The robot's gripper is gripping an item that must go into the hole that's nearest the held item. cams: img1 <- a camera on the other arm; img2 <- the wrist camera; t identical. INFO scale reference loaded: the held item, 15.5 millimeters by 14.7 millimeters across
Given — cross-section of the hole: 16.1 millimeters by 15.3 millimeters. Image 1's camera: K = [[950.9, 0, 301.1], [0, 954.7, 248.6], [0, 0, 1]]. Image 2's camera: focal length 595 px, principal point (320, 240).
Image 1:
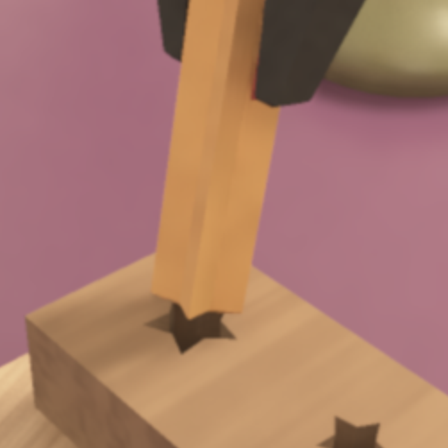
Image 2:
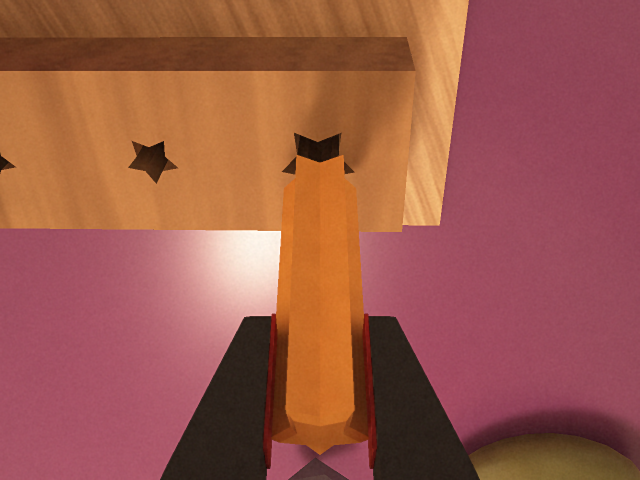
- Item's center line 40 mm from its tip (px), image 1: (236, 68)
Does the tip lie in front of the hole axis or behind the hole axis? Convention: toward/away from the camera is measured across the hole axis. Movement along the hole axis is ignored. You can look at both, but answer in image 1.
Behind
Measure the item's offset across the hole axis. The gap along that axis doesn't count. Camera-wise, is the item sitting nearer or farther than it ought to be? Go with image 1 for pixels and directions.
farther
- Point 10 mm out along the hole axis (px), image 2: (316, 185)
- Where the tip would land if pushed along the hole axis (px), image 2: (320, 168)
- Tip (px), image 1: (198, 300)
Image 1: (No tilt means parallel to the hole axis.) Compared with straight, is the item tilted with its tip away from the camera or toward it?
It's tilted with its tip toward the camera.
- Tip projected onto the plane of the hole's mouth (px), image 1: (198, 316)
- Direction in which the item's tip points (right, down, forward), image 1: [-0.19, 0.88, 0.44]
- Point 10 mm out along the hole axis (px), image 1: (194, 274)
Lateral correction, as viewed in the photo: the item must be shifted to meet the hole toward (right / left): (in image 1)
Left
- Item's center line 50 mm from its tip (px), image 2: (320, 389)
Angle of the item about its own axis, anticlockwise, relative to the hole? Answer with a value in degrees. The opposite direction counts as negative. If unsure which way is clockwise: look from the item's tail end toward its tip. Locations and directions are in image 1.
-1
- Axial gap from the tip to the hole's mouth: 3 mm
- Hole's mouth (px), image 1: (193, 321)
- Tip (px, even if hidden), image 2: (320, 176)
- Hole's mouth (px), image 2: (318, 161)
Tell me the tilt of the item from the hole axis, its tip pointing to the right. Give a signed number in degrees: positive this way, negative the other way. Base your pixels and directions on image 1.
-7
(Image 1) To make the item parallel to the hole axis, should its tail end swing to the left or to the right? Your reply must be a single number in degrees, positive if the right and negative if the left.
-7
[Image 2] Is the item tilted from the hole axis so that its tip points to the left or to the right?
Left
